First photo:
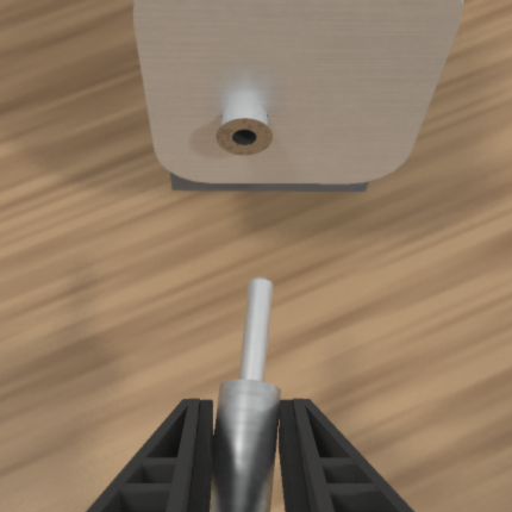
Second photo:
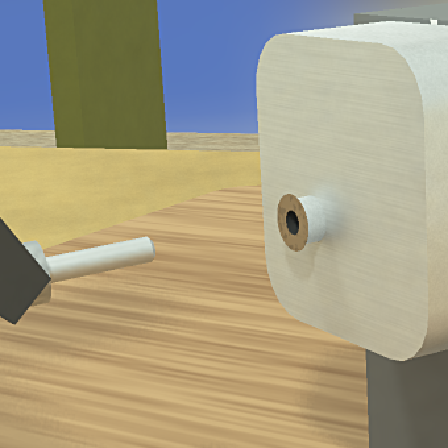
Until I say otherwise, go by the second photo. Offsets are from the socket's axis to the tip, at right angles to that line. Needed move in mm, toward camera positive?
-2.8 mm

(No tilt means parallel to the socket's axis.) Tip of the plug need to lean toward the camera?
No
